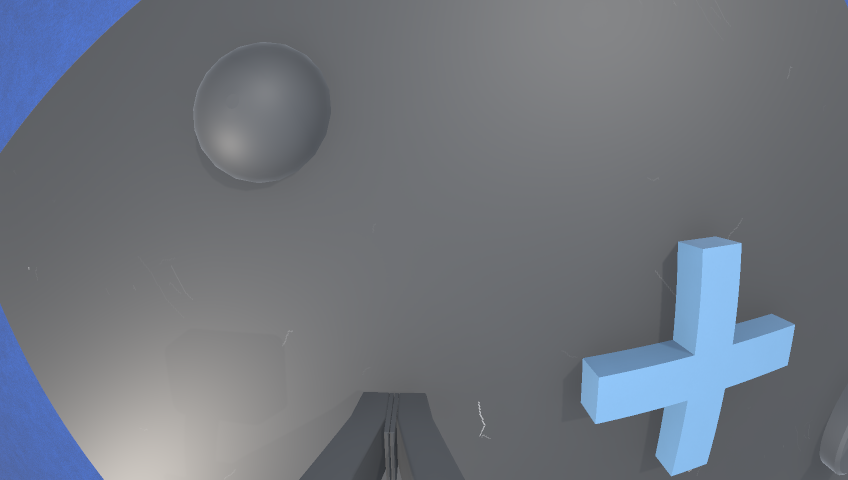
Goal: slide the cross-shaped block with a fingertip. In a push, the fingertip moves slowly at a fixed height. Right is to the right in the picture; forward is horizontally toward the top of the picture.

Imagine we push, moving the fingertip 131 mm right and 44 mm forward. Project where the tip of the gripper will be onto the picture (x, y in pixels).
(725, 293)

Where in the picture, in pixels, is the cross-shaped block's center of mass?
(699, 364)

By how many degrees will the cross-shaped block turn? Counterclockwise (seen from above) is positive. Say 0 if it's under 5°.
-39
